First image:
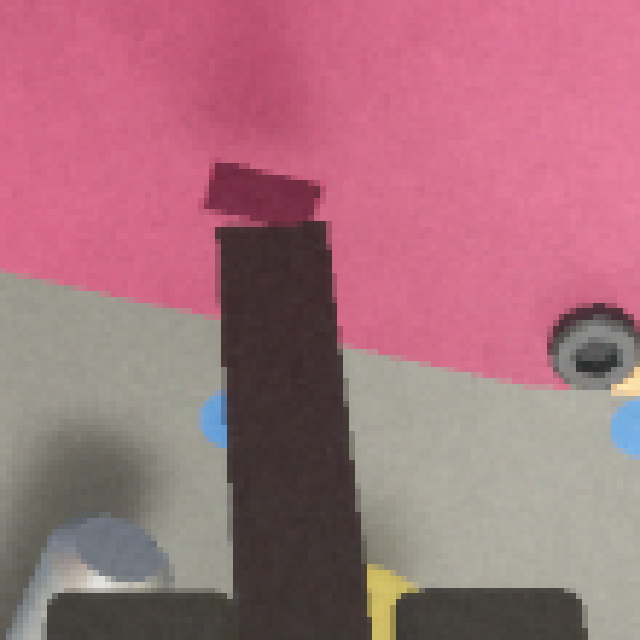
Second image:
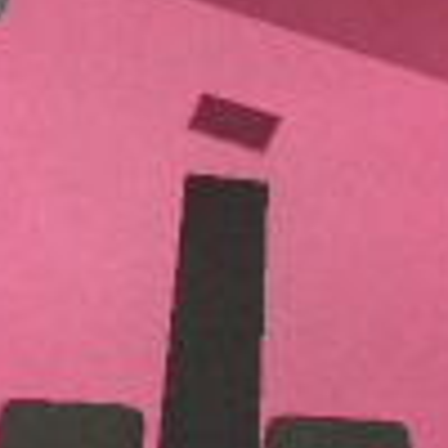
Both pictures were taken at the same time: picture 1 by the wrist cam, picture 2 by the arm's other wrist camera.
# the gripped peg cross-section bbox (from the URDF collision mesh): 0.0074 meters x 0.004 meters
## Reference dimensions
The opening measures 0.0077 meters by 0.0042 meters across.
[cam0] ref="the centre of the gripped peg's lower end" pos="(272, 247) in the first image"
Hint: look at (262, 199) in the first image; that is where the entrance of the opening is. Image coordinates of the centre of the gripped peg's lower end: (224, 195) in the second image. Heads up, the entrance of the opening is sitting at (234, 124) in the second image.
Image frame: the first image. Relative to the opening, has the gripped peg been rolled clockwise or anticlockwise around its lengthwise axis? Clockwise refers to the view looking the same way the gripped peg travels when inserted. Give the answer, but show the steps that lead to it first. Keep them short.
Across its tip, its midline runs from (217, 249) to (327, 244)
Matched to the opening, that would run from (218, 237) to (325, 256)
So it's rolled about 16° anticlockwise
Answer: anticlockwise
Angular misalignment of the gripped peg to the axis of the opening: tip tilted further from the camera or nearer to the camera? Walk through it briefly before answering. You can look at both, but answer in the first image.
Tip at (272, 247)
30 mm back along its center line: (297, 567)
If it were straight, that would be at (266, 555)
The difference has a component of 12.3 px further from the camera
At about 12.62 px/mm, that's 12.3 / 12.62 = 1.0 mm
Its rear end leans asin(1.0 / 30) = 2° that way, so its tip points nearer to the camera
Answer: nearer
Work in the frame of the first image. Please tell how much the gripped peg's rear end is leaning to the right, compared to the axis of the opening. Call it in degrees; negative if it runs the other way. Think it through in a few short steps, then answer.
Tip at (272, 247)
30 mm back along its center line: (297, 567)
If it were straight, that would be at (266, 555)
The difference has a component of 31.5 px to the right
At about 17.45 px/mm, that's 31.5 / 17.45 = 1.8 mm
Its rear end leans asin(1.8 / 30) = 3° that way, so its tip points to the left
Answer: 3
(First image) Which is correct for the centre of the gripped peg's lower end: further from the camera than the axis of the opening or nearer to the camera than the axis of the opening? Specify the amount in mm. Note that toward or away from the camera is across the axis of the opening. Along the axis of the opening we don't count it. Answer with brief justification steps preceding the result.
The first image: tip at (272, 247), opening at (262, 199)
The second image: tip at (224, 195), opening at (234, 124)
Let g be the gap along the axis, d the offset away from the first image's camera, and s the offset to the right in the first image
s ≈ 0.8 mm
In the first image it looks 3.2 mm out along the axis: 0.57 g + 0.82 d = 3.2
In the second image it looks 6.3 mm out along the axis: 0.58 g - 0.81 d - 0.13 s = 6.3
Solving: g = 8.4 mm, d = -1.9 mm
Answer: 1.9 mm nearer
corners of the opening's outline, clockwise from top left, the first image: (216, 162), (322, 187), (306, 234), (202, 210)
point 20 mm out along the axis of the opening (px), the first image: (257, 377)
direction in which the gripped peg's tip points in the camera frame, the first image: [-0.07, -0.66, 0.75]
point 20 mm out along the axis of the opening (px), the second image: (239, 262)
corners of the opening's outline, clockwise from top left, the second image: (203, 94), (281, 118), (264, 153), (187, 129)
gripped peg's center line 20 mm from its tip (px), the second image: (214, 338)
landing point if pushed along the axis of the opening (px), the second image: (223, 140)
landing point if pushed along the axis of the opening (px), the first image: (273, 176)
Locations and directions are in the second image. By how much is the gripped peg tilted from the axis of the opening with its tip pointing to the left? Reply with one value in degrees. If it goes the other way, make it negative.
-3
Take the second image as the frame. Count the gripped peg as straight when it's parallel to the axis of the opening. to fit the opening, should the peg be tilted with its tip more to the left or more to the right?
left
